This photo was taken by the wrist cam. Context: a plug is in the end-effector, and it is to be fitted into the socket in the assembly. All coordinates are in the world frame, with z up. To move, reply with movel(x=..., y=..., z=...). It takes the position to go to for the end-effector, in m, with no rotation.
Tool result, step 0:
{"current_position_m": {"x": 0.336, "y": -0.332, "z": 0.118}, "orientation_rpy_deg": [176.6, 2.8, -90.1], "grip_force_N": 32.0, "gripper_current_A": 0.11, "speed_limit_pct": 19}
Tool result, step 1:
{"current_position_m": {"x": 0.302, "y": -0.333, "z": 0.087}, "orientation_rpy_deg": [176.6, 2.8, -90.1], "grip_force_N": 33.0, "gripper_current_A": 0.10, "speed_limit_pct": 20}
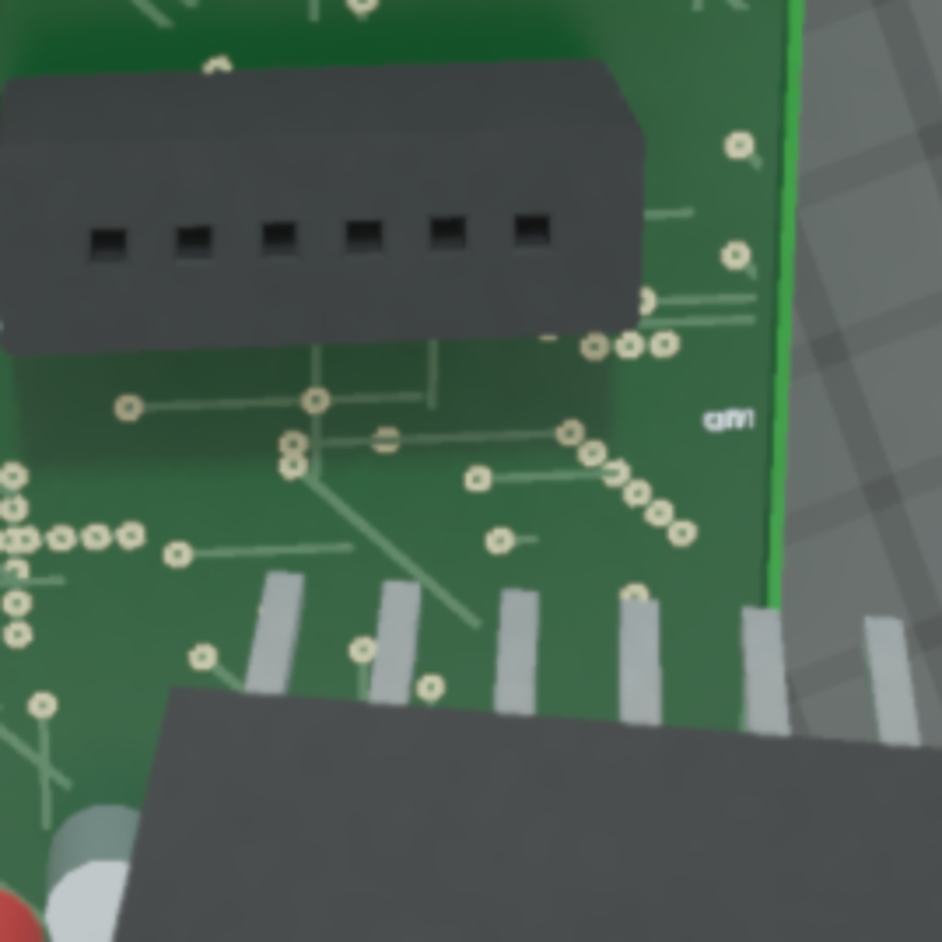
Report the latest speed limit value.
20%
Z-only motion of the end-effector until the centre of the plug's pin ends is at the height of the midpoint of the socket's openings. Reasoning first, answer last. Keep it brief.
Now at {"x": 0.302, "y": -0.333, "z": 0.087}
Move by {"x": 0.000, "y": 0.000, "z": -0.030}
x: 0.302 + 0.000 = 0.302
y: -0.333 + 0.000 = -0.333
z: 0.087 - 0.030 = 0.057
Final answer: movel(x=0.302, y=-0.333, z=0.057)
